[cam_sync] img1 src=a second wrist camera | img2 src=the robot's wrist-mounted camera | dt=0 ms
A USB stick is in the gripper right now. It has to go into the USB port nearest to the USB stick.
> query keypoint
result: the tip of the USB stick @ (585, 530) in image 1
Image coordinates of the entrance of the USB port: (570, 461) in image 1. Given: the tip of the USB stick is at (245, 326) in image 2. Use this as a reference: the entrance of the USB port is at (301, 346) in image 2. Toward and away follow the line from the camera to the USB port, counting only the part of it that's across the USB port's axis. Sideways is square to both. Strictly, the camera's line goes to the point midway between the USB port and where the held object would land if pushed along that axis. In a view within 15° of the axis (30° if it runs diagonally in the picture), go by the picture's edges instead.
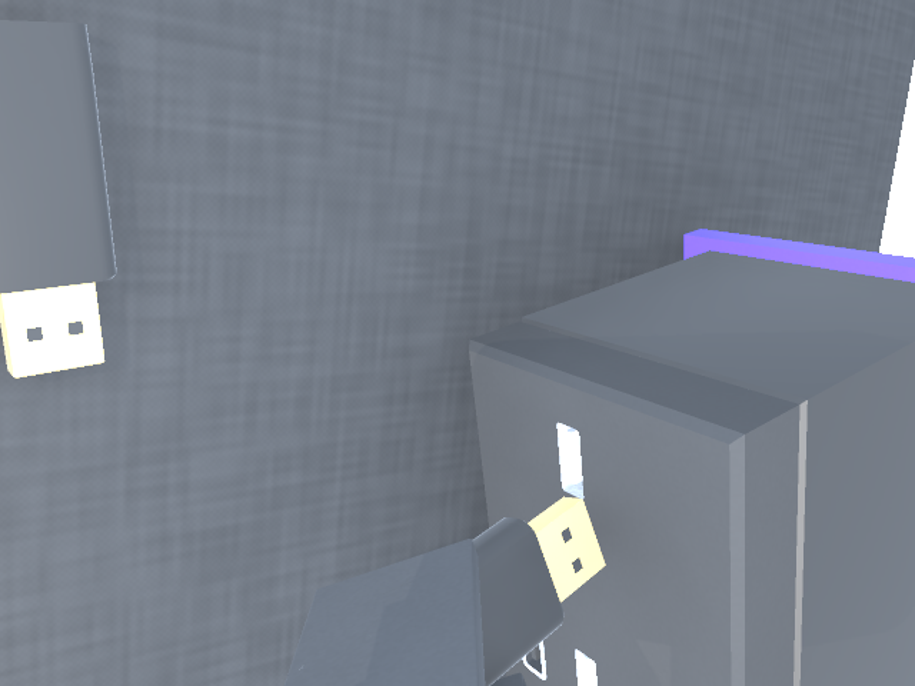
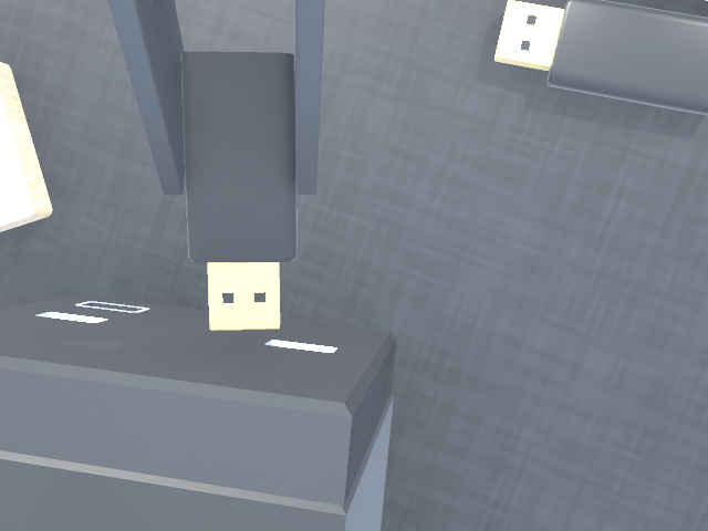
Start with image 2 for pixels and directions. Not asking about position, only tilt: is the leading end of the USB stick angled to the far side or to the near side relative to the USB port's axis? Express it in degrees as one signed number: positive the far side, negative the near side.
4
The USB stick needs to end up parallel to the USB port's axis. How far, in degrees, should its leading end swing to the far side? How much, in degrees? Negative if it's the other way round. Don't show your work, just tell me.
-4
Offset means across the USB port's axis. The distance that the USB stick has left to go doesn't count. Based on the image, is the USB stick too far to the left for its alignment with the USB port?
Yes
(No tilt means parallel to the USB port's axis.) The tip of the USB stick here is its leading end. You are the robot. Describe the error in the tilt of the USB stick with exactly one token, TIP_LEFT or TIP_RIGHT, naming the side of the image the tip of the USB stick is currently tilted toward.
TIP_RIGHT
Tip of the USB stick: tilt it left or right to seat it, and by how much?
Left by 6°
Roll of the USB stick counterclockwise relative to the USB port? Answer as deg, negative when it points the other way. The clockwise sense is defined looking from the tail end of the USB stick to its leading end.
15
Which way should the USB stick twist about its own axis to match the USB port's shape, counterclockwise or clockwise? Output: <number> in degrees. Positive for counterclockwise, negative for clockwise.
-15
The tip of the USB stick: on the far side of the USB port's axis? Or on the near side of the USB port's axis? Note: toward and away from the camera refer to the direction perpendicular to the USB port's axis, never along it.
near side
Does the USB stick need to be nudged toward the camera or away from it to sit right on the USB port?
Away from it
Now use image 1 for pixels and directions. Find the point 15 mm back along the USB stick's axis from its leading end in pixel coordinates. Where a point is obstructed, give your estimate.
(521, 580)
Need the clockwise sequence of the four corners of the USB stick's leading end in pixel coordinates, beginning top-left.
(563, 495), (583, 498), (606, 565), (586, 561)
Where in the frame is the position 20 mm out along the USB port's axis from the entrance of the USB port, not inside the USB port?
(474, 507)
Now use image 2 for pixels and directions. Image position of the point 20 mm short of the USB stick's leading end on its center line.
(242, 212)
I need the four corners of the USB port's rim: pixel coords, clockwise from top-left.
(263, 344), (271, 339), (338, 347), (332, 353)
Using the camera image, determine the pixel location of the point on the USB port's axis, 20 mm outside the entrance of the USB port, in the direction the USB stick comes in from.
(310, 237)
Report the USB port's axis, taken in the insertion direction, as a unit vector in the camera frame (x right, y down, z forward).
[-0.09, 0.99, 0.09]
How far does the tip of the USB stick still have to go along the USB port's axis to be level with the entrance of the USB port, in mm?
3.6 mm
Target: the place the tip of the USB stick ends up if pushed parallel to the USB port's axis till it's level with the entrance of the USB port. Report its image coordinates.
(244, 346)
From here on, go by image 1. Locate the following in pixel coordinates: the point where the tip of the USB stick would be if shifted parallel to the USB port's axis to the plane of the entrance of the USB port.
(601, 521)
